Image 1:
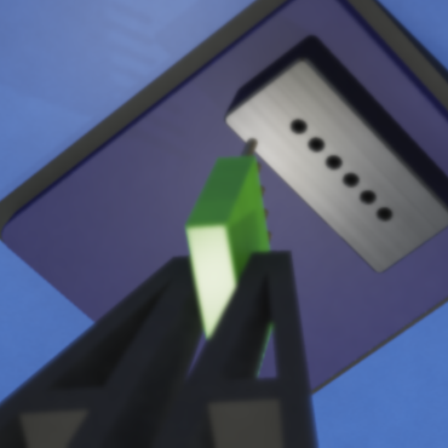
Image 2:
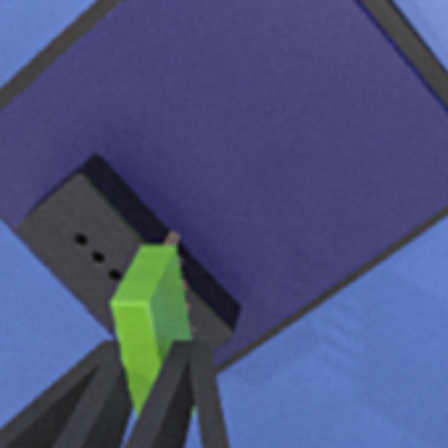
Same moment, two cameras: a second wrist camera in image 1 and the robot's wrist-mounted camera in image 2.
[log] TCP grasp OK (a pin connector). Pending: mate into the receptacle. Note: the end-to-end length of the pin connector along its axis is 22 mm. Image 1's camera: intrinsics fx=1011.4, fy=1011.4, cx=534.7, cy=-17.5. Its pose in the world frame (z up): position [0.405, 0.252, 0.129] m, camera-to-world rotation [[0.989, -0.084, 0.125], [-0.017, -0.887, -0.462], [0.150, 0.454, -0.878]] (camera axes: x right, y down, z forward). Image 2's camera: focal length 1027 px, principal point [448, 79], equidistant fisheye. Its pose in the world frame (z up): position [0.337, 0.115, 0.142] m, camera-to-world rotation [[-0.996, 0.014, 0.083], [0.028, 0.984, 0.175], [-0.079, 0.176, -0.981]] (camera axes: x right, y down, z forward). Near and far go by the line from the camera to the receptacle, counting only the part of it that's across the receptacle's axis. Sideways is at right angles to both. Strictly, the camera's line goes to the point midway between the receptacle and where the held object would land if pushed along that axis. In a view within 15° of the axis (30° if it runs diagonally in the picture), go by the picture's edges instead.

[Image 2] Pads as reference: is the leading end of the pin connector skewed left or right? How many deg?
Right, 1°
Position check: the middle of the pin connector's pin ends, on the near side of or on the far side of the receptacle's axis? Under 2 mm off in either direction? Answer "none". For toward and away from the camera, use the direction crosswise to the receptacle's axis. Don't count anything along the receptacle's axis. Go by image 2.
Near side
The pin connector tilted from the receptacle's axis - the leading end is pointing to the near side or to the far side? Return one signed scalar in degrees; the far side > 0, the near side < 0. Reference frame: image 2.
+1
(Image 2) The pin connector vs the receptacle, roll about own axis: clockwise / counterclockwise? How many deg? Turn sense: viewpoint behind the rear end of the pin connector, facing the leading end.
Clockwise, 35°
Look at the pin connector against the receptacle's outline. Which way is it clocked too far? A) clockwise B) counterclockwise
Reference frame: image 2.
A
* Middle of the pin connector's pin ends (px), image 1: [261, 201]
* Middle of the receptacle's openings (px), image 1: [342, 171]
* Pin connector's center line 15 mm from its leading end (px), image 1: [235, 271]
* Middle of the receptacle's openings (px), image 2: [123, 285]
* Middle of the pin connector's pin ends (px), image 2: [183, 295]
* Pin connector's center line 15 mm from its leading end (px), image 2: [158, 353]
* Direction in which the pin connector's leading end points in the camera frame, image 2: [-0.03, -0.29, 0.96]
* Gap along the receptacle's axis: 4.8 mm
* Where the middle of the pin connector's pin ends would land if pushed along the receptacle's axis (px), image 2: [190, 278]
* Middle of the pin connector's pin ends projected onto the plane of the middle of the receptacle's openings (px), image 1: [268, 182]
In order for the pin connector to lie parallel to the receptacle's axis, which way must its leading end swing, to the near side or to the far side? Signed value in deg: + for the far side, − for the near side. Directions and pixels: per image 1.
+1
